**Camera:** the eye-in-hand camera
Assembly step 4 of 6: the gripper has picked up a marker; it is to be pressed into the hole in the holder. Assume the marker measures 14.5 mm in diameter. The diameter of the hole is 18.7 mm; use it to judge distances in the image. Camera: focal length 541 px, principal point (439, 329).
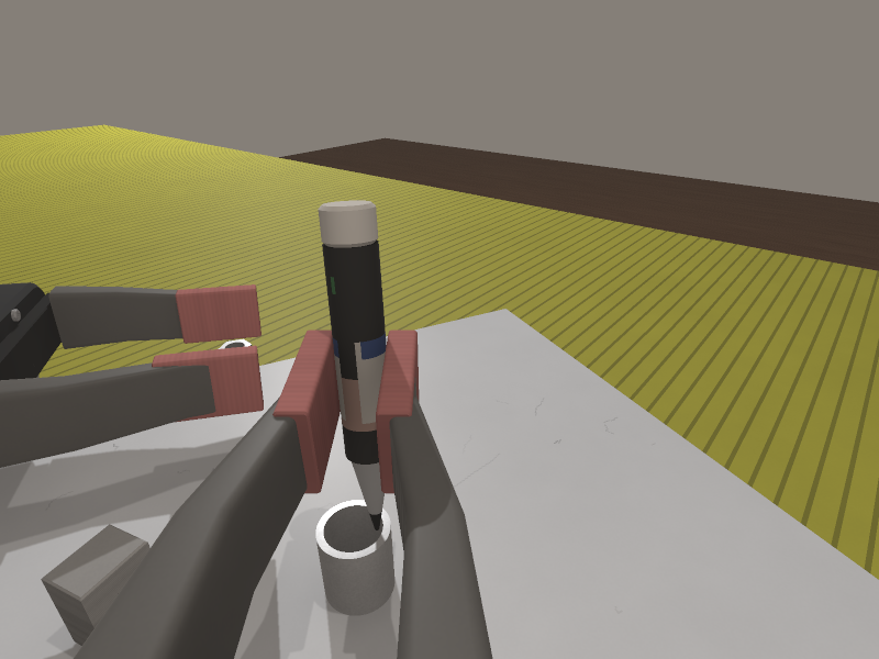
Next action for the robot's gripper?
Tilt the marker's rear end 8.6° to the near side, pivoting on its bottom. Move the marker 7.2 mm left and 2.2 mm to the far side. Then slide it straight in.
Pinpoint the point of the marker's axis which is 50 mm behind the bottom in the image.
(363, 384)
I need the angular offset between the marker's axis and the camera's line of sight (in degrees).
50.7°
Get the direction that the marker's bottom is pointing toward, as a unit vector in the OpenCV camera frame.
[0.04, 0.94, 0.34]
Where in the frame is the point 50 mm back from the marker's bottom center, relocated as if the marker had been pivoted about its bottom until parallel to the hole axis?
(365, 398)
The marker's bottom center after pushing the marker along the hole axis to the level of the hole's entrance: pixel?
(377, 529)
